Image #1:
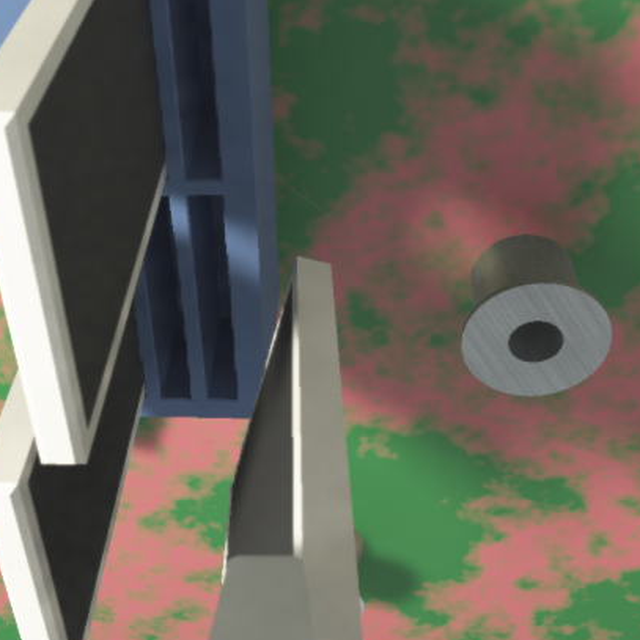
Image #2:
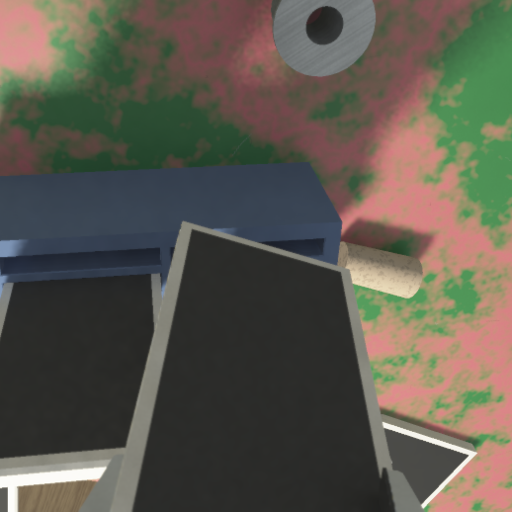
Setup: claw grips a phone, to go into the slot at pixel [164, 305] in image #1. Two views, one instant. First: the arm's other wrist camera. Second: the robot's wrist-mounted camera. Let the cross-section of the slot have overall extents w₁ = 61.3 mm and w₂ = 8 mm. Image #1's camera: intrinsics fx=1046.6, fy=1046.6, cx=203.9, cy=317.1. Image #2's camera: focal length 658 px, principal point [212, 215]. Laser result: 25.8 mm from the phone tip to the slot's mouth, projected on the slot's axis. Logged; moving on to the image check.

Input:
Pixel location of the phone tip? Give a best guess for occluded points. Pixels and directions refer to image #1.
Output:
[277, 379]
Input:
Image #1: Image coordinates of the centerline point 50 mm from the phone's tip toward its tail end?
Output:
[274, 521]
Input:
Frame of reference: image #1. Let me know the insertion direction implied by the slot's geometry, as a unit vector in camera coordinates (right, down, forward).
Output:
[0.11, -0.61, 0.78]
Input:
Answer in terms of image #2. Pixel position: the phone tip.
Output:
[263, 251]
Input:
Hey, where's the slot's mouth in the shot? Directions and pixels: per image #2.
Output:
[247, 276]
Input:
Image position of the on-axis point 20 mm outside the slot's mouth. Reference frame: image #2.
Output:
[255, 307]
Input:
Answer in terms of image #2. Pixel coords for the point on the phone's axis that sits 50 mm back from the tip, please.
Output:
[263, 340]
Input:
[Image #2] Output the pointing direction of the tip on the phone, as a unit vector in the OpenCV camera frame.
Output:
[0.07, -0.45, 0.89]
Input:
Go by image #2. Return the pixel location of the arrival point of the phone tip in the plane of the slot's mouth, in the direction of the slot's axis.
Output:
[251, 215]
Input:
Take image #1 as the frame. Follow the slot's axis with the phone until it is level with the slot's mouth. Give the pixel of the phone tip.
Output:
[283, 308]
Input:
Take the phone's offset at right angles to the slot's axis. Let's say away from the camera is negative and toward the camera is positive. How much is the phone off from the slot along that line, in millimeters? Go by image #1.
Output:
+4.8 mm
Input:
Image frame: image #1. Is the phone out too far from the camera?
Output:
No
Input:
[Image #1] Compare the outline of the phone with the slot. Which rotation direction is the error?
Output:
Clockwise
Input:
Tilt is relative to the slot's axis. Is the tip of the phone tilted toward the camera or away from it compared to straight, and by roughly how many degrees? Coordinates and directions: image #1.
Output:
Away from the camera, 11.1°
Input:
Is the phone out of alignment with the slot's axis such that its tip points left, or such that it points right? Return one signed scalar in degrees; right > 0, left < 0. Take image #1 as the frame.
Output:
-0.9
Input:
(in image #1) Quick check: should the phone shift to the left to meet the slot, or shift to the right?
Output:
It should shift to the left.
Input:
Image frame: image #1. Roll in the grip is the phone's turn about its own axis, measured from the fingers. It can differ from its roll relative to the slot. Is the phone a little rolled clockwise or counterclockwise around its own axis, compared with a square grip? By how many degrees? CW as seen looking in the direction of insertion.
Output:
Clockwise, 15.9°
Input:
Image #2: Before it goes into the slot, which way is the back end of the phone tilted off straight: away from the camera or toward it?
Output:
The back end is tilted 5.9° toward the camera.
